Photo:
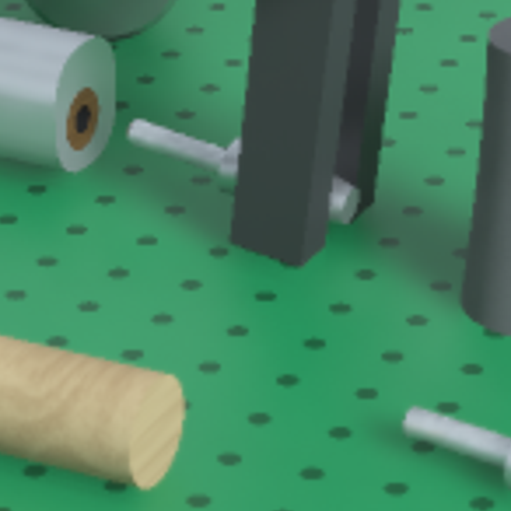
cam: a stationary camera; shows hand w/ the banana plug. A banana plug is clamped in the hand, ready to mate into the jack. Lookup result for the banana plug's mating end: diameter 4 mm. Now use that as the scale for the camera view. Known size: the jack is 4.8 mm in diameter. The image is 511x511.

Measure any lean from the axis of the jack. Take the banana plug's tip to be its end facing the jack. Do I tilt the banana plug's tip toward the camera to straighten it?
No.
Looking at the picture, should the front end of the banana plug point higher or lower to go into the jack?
lower
